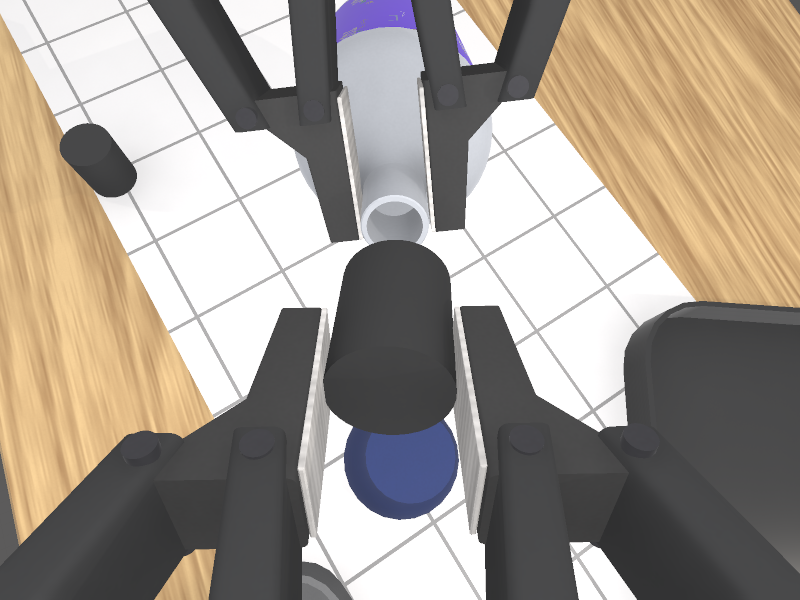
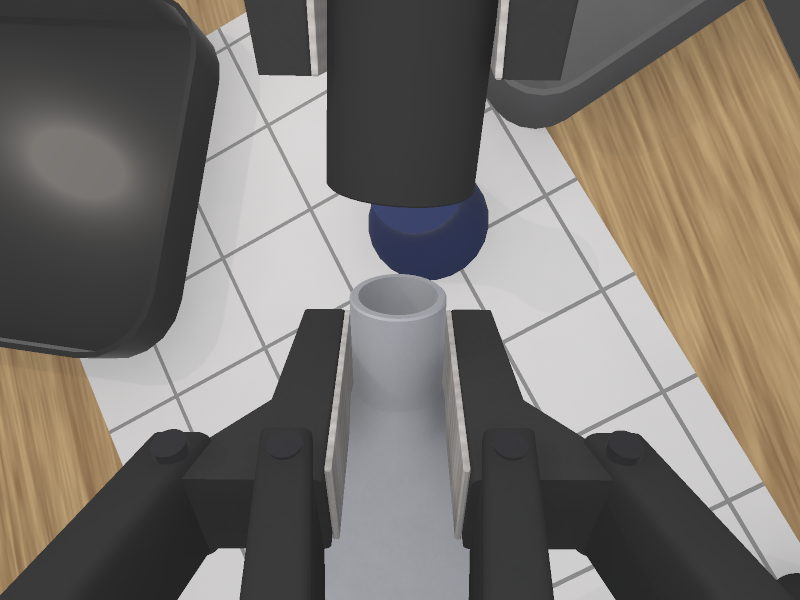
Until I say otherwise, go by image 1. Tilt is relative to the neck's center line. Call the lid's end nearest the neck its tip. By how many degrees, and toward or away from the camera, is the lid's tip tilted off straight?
2 degrees, toward the camera.
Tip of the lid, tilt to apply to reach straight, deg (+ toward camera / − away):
-2°
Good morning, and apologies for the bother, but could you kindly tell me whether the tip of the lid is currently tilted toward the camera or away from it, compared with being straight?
Toward
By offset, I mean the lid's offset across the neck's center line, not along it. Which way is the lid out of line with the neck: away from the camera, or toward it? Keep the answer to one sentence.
It is out of line away from the camera.
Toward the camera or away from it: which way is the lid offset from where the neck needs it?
Away
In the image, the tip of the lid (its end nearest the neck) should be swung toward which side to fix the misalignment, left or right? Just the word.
left
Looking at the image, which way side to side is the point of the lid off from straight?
Right
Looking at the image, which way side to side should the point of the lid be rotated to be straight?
Left
